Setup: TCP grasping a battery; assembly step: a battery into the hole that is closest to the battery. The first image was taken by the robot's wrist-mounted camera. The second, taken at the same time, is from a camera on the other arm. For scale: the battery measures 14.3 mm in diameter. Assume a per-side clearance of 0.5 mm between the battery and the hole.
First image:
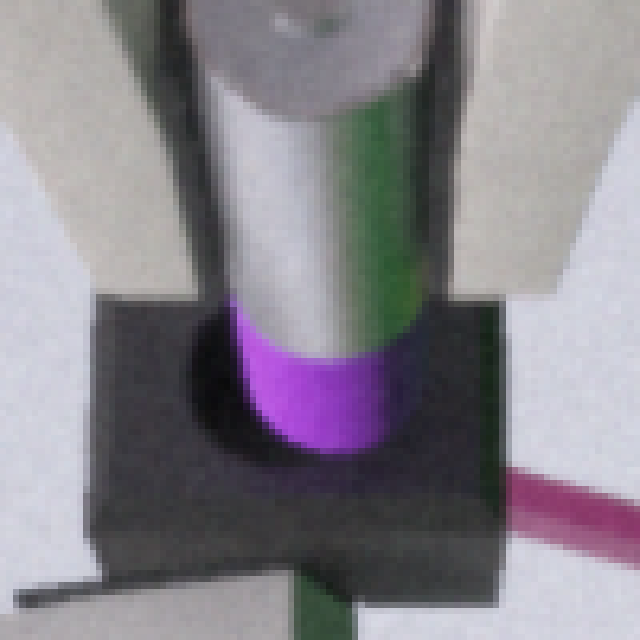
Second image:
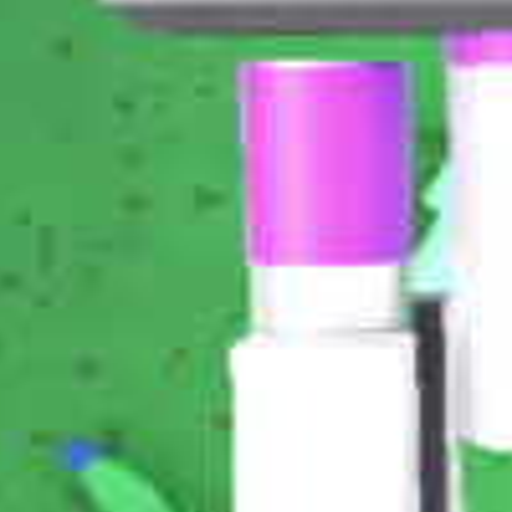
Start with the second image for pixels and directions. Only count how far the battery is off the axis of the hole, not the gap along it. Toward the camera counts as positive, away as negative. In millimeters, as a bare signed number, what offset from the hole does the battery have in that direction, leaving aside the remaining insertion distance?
-4
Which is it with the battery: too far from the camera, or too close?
Too far from the camera, 4 mm.
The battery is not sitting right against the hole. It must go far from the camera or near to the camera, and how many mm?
Near to the camera, by 4 mm.
